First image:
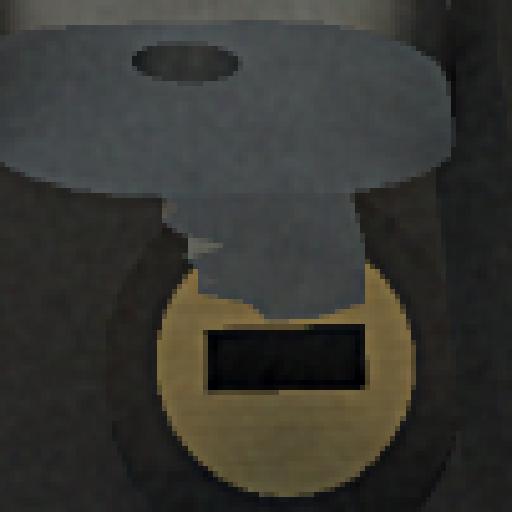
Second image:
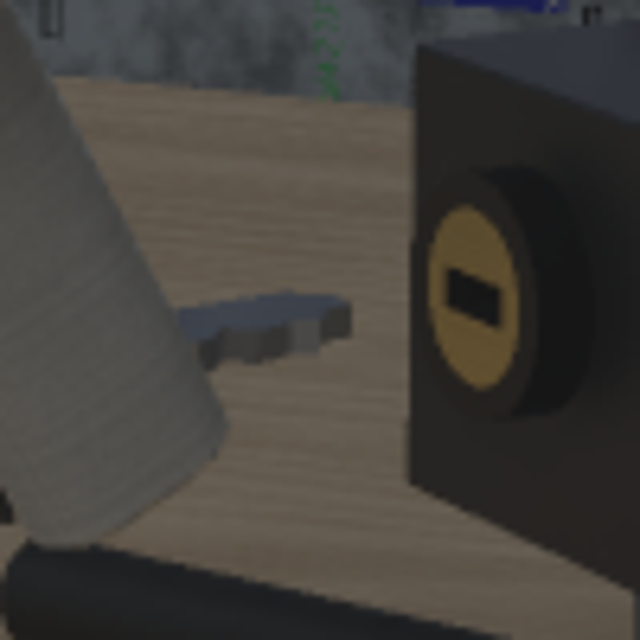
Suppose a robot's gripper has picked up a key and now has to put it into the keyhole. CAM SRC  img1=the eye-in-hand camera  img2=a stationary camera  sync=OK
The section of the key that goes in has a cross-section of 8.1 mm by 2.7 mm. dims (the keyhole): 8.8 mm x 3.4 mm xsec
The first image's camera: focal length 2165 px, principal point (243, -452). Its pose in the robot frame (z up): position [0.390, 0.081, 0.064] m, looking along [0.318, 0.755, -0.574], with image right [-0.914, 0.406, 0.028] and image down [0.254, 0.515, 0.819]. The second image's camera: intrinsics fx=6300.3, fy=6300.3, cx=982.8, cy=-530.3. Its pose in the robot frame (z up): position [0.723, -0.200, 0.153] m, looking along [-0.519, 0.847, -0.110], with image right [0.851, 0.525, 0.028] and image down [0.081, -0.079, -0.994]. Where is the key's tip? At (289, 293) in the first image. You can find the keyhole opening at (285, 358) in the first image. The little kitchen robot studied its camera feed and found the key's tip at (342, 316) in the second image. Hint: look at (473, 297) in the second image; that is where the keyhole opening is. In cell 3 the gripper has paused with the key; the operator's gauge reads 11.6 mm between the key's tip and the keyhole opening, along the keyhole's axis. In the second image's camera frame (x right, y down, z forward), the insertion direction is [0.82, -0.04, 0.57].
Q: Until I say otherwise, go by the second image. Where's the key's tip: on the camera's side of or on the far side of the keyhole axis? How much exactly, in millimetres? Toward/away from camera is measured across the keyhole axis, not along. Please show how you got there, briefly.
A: The second image: leading end at (342, 316), keyhole at (473, 297)
The first image: leading end at (289, 293), keyhole at (285, 358)
Let g be the gap along the axis, d the offset away from the second image's camera, and s the offset downward in the second image
s ≈ 0.1 mm
In the second image it looks 10.2 mm out along the axis: 0.87 g + 0.49 d = 10.2
In the first image it looks 0.1 mm across the axis (right is positive): 0.94 d - 0.35 s = 0.1
Solving: g = 11.6 mm, d = 0.1 mm
=> Far side, 0.1 mm

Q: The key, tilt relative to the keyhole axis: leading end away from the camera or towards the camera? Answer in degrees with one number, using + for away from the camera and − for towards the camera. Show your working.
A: If it were straight, the key would be seen about 62° from end-on
It's seen about 55° from end-on
Its back end leans 62 - 55 = 7° towards the camera, so its leading end points away from the camera
=> 7
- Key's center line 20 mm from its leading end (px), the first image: (241, 160)
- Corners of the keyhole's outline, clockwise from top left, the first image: (204, 329), (364, 324), (368, 389), (205, 394)
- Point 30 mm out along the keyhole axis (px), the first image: (292, 173)
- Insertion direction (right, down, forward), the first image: [0.01, 0.57, 0.82]
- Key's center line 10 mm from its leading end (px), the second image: (235, 334)
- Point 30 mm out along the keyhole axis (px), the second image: (131, 342)
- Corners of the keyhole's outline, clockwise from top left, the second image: (445, 264), (502, 287), (501, 330), (445, 306)
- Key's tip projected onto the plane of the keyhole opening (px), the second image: (472, 299)
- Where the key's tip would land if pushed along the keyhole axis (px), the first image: (287, 355)

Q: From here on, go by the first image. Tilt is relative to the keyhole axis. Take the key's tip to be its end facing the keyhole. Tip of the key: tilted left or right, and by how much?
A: Right by 7°

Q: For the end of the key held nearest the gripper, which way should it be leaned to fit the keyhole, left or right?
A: right
